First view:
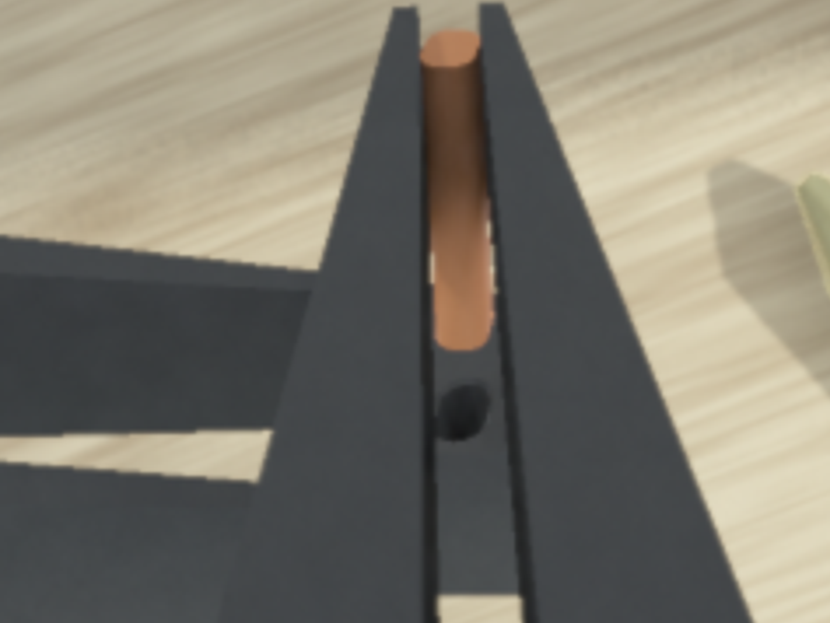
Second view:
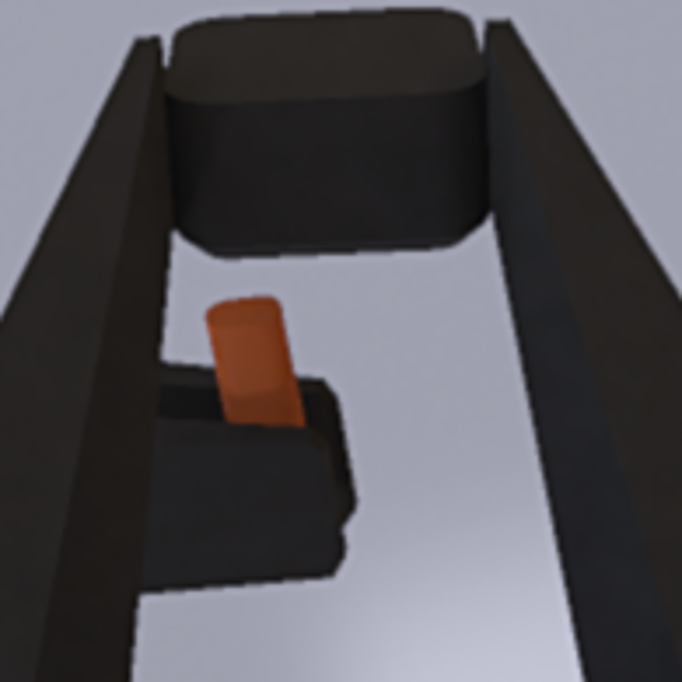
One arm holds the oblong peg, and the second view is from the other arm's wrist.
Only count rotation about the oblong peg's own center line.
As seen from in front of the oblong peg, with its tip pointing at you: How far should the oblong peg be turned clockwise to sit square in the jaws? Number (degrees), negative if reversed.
11
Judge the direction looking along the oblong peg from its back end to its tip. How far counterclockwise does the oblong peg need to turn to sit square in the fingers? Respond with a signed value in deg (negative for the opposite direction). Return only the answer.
11
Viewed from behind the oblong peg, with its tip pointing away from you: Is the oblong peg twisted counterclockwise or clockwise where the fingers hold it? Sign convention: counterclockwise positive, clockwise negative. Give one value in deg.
-11
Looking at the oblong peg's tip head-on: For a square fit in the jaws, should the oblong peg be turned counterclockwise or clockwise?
Clockwise
